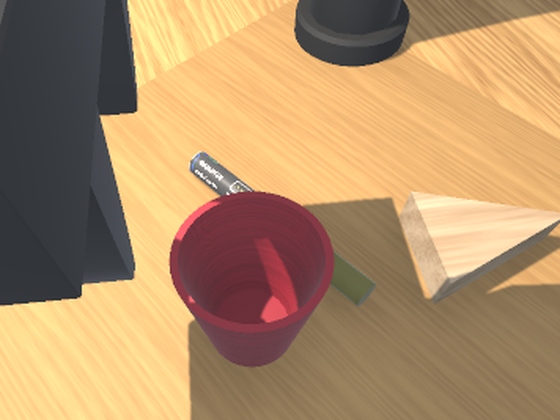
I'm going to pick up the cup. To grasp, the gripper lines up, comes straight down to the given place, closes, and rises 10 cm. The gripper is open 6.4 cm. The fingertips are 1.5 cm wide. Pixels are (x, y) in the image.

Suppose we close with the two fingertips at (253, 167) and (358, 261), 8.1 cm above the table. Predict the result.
The fingers miss it, and close on air.
